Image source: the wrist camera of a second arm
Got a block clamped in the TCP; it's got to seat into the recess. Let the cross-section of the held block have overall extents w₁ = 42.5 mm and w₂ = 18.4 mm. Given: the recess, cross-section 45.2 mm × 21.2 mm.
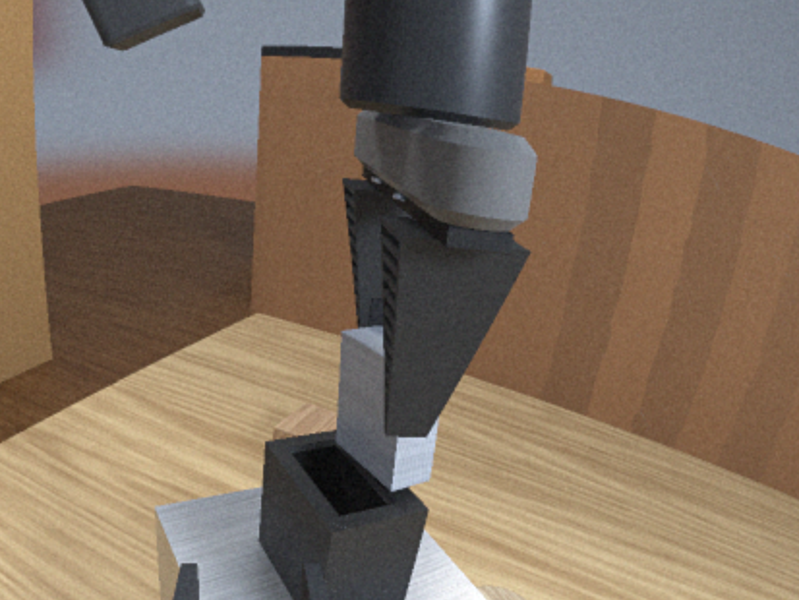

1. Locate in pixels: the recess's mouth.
[338, 473]
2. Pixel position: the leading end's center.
[380, 461]
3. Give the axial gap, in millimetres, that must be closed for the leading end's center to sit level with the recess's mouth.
3 mm
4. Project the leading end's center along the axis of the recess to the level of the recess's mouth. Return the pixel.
[379, 467]
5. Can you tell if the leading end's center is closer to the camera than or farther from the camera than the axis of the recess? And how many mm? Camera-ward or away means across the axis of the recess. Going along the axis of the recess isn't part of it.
Farther, 10 mm
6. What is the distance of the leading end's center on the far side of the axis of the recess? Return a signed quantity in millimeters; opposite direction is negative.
+10
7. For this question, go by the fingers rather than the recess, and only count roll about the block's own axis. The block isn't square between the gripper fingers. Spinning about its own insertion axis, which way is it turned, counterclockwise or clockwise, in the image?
counterclockwise
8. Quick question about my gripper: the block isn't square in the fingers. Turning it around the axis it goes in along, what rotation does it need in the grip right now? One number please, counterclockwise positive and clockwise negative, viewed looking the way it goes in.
-23°
